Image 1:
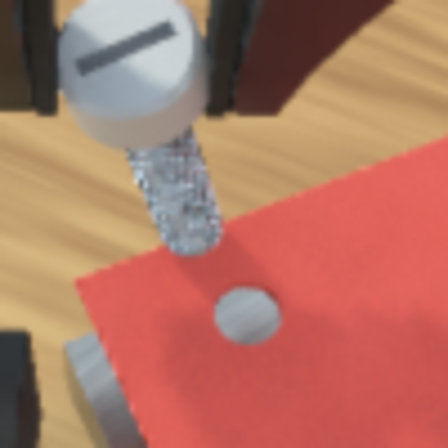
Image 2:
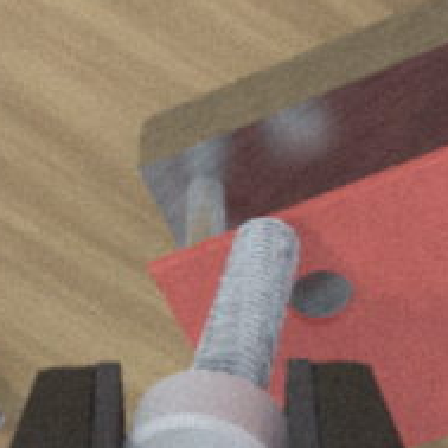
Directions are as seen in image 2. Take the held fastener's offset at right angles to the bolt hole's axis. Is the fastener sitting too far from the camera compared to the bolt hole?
No
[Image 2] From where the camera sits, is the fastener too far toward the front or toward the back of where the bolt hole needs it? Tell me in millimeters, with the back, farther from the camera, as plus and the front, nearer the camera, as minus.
-10.6 mm
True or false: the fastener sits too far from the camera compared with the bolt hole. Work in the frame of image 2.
False
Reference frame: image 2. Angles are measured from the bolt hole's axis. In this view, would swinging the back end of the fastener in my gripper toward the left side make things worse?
Yes
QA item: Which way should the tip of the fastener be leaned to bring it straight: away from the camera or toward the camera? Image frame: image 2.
The tip should be leaned 2° toward the camera.
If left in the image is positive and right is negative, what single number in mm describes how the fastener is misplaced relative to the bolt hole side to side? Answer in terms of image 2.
+5.5 mm
